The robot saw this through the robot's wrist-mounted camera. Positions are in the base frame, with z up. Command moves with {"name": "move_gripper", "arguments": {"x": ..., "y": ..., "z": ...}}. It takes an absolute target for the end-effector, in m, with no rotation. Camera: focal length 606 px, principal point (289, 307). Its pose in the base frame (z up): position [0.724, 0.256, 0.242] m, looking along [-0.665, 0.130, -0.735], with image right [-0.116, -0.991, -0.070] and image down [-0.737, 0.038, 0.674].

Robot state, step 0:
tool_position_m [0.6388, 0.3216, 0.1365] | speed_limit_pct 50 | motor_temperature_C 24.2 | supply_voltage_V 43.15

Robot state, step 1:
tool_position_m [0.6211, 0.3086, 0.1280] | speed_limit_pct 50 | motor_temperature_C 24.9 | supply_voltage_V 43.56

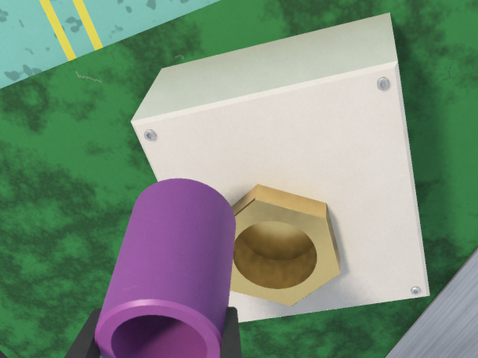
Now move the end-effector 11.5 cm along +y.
{"name": "move_gripper", "arguments": {"x": 0.6211, "y": 0.4236, "z": 0.1280}}
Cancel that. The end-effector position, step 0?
[0.6388, 0.3216, 0.1365]
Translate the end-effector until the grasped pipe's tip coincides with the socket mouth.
{"name": "move_gripper", "arguments": {"x": 0.5836, "y": 0.2881, "z": 0.0983}}
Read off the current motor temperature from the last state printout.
24.9 C
